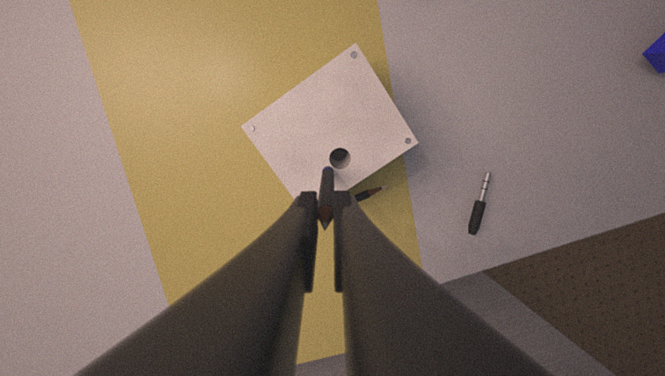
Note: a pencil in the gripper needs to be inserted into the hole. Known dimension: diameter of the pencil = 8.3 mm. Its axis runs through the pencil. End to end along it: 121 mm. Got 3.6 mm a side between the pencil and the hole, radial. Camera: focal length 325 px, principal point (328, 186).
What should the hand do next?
Shift the pencil 8.6 mm right and 9.1 mm up in the image. Then guide it straight in.

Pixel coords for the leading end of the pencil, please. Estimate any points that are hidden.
(327, 171)

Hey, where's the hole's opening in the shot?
(339, 158)

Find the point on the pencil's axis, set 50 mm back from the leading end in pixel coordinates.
(327, 186)

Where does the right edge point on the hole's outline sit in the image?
(350, 158)

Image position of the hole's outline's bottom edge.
(339, 169)

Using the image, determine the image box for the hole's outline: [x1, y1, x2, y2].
[329, 147, 350, 169]

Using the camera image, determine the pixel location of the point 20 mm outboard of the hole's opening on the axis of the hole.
(341, 162)

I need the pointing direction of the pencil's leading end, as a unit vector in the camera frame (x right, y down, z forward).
[0.01, -0.21, 0.98]

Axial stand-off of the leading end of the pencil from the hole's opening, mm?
Hard to tell when looking along the axis: probably 0 to 21 mm. A look from the side would settle it.

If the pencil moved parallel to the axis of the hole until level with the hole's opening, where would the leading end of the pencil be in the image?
(327, 171)

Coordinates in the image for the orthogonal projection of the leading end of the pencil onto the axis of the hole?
(340, 158)
